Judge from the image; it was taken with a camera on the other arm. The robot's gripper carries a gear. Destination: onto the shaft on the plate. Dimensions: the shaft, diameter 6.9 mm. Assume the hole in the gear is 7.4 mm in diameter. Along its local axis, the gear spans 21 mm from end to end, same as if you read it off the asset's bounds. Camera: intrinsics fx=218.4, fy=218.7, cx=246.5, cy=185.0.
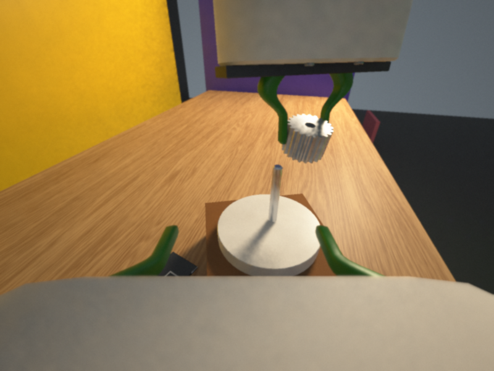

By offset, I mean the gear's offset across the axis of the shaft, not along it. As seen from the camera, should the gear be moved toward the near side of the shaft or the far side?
near

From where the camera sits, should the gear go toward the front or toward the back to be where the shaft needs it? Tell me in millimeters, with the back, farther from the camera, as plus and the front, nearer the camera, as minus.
-23 mm

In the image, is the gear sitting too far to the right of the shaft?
Yes

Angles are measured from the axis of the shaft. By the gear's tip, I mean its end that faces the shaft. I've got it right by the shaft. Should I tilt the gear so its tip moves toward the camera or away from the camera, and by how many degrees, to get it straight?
Tip toward the camera, 10°

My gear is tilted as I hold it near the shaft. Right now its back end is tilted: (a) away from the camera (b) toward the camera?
b

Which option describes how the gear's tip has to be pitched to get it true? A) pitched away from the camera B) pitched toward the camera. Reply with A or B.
B

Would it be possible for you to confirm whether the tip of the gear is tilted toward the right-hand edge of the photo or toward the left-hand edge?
It is tilted toward the left-hand edge.

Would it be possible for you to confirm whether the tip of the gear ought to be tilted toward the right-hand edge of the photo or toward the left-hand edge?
It ought to be tilted toward the right-hand edge.
